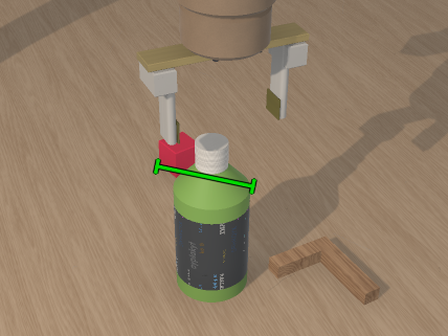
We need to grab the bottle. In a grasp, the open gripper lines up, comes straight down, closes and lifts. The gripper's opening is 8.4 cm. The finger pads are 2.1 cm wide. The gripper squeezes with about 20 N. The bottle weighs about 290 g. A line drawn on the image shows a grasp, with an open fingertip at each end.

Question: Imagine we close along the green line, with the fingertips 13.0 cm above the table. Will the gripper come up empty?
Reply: Yes.
